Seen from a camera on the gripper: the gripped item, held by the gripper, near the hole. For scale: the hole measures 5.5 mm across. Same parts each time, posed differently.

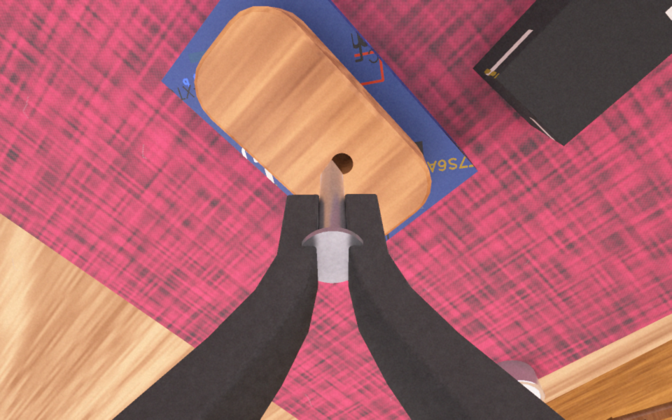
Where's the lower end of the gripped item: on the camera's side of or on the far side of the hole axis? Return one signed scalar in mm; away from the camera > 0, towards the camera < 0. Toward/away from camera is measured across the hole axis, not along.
-2.2
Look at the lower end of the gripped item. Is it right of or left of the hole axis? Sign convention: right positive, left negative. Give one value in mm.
-2.5
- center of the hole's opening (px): [342, 163]
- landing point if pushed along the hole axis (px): [333, 153]
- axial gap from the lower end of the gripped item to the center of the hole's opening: 6.4 mm

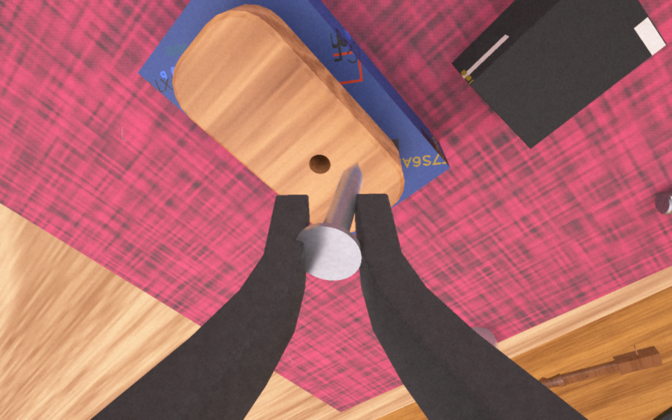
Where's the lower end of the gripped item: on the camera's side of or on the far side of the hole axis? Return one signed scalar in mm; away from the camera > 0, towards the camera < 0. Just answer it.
-5.8
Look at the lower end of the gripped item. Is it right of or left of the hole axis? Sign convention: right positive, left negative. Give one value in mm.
8.9
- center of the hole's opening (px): [319, 164]
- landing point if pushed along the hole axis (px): [357, 147]
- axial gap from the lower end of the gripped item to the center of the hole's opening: 8.8 mm

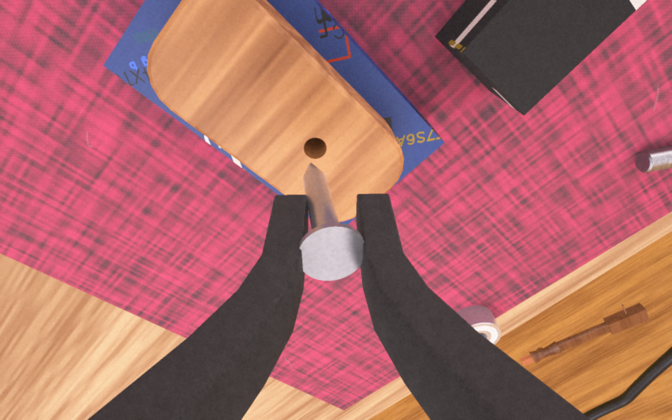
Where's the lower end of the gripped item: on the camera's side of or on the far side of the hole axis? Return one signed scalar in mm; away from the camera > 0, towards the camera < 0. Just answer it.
0.9
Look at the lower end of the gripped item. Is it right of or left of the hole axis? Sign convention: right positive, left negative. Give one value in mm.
-1.2
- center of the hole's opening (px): [315, 148]
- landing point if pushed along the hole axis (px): [310, 152]
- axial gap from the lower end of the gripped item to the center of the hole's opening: 6.4 mm

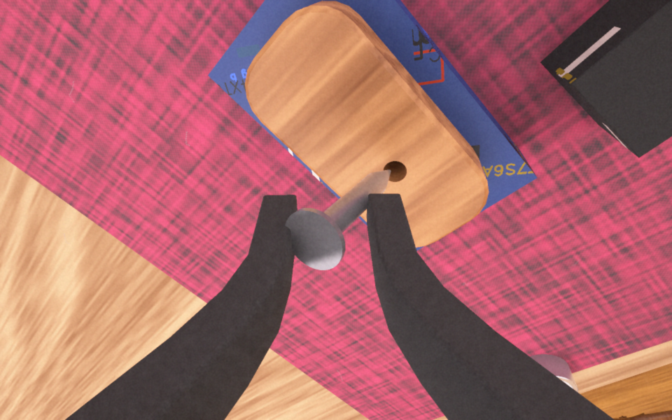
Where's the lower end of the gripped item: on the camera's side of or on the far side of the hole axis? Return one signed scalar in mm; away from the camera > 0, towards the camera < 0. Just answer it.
-1.8
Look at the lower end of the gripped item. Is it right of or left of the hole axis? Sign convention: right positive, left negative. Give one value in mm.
-1.3
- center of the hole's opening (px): [394, 171]
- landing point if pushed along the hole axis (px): [389, 164]
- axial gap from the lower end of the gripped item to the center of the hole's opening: 3.3 mm

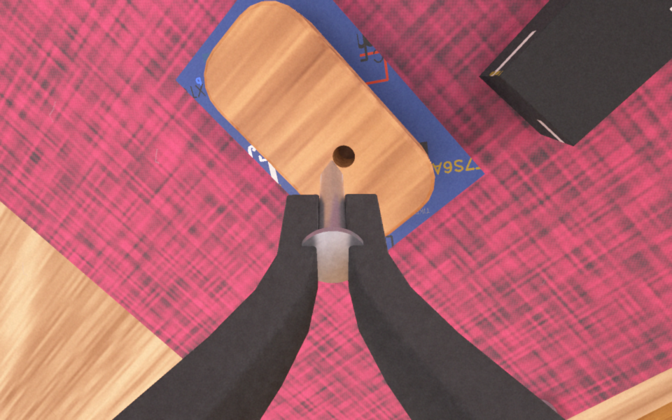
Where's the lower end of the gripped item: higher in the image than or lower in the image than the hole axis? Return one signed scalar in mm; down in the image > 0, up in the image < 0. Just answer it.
-0.1
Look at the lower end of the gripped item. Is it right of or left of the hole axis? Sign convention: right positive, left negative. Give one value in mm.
-2.0
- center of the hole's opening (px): [343, 156]
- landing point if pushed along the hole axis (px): [335, 155]
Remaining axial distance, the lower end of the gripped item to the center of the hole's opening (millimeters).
Can't tell exactly when looking along the axis: probably 0 to 10 mm. A look from the side would help.

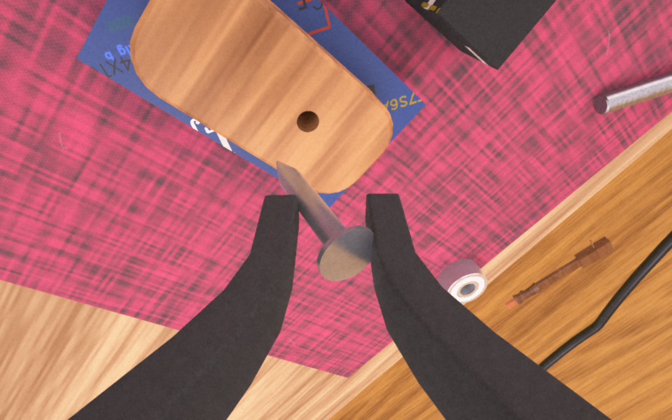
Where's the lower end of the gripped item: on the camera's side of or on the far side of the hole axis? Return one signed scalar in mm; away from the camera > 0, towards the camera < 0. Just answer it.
1.9
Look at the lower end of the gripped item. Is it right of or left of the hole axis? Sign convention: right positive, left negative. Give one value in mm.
-9.5
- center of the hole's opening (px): [308, 121]
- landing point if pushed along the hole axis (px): [272, 139]
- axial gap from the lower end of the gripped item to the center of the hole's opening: 11.7 mm

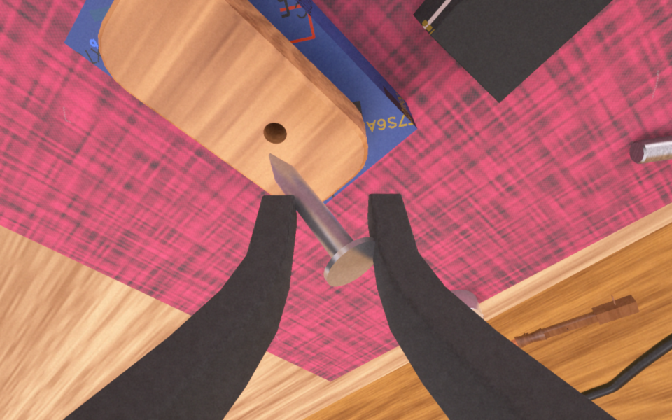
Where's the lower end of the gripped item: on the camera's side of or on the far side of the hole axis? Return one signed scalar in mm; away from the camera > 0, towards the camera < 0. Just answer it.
-0.1
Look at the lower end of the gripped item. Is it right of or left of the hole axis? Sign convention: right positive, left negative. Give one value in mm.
0.0
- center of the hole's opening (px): [275, 133]
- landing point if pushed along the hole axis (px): [275, 132]
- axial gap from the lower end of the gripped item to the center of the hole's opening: 10.2 mm

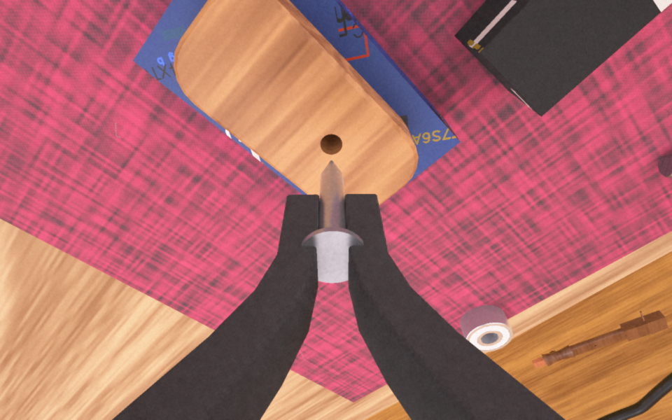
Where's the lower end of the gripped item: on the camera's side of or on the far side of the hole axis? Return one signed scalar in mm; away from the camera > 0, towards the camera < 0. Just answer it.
0.0
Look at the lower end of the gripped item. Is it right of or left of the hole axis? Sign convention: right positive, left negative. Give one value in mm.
0.0
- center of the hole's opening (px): [331, 144]
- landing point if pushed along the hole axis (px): [331, 144]
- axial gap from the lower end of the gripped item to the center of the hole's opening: 9.2 mm
